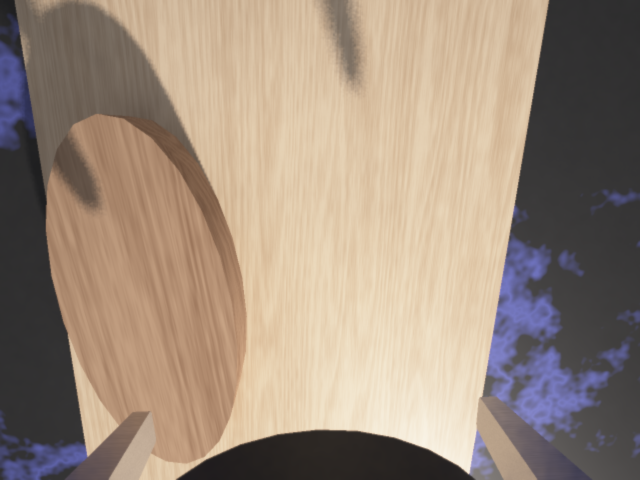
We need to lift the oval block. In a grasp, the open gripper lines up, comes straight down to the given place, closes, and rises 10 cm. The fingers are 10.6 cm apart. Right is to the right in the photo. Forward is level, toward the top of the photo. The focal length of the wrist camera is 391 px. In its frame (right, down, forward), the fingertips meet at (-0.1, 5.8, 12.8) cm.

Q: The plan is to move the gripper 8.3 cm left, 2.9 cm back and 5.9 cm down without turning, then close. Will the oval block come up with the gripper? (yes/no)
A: yes

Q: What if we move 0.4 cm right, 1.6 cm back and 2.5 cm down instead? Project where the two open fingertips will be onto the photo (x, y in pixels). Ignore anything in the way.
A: (193, 412) and (458, 401)

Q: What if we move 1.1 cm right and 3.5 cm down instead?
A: (213, 362) and (468, 352)

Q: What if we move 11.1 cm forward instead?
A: (101, 49) and (525, 40)

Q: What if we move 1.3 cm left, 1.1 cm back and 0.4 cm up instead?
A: (112, 464) and (441, 449)

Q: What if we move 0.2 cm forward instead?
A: (153, 421) and (477, 407)

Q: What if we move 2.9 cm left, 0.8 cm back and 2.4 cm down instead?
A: (103, 399) and (376, 388)
